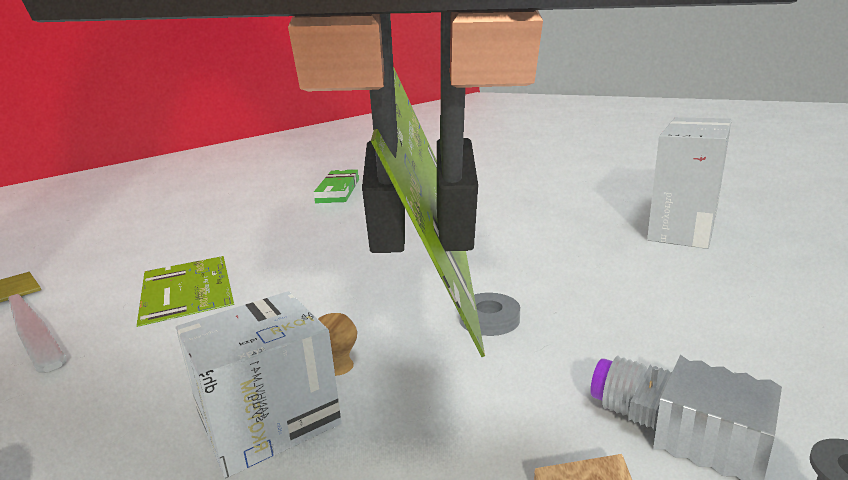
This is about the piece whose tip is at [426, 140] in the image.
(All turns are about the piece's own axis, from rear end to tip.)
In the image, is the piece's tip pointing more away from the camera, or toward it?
away
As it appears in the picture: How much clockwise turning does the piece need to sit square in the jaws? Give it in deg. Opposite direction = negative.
+23
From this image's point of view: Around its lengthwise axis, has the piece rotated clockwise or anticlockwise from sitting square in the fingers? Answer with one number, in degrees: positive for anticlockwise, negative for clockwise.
+23
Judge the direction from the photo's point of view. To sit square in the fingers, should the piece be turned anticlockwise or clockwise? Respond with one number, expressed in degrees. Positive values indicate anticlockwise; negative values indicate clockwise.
-23
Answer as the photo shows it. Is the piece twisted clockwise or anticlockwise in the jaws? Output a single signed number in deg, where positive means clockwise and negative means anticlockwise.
-23
